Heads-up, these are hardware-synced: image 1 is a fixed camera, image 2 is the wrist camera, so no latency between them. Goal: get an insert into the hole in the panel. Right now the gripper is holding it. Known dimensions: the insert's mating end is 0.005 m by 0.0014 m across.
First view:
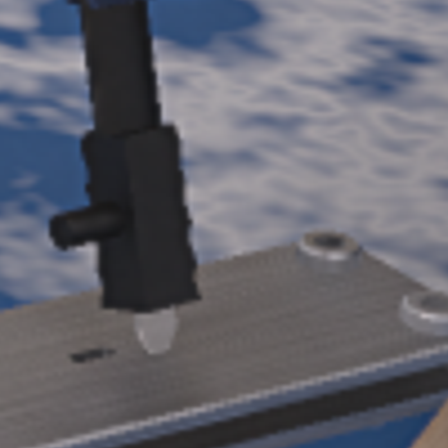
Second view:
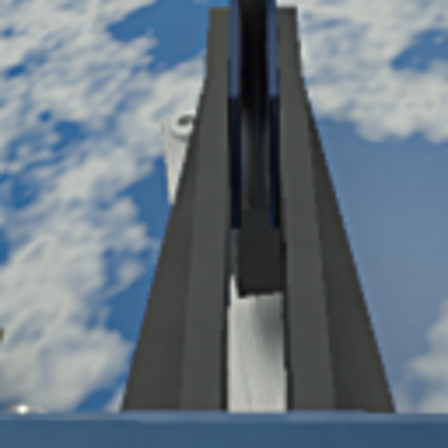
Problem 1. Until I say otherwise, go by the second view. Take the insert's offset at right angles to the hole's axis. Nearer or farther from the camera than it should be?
nearer
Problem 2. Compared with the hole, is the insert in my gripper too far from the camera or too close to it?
It's too close to the camera.
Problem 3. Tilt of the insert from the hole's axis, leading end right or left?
left
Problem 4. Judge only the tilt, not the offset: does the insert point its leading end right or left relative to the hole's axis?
left
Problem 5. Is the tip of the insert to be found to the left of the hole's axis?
yes
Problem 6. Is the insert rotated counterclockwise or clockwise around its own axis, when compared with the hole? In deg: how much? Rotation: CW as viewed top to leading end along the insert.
Hard to tell from this view: somewhere between 17° clockwise and 14° counterclockwise. I'd look again from closer, or from another side.
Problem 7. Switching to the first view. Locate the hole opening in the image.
x=92, y=354
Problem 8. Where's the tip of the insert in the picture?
x=157, y=351
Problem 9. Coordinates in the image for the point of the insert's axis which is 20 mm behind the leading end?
x=132, y=159
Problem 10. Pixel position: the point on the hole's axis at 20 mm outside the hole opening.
x=107, y=174
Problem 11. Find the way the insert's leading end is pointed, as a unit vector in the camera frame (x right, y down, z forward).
[0.13, 0.99, 0.01]
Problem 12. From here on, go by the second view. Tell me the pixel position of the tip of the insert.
x=256, y=300
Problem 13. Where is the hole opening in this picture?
x=267, y=267
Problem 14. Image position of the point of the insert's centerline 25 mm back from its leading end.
x=254, y=181
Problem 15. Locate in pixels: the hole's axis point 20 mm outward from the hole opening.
x=228, y=183
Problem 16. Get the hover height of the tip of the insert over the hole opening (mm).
0.3
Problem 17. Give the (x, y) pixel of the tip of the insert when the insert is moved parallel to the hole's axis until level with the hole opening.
x=256, y=301
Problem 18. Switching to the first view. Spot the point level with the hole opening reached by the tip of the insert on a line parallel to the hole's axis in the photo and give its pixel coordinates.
x=157, y=354
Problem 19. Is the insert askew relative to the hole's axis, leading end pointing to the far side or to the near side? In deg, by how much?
12° to the near side
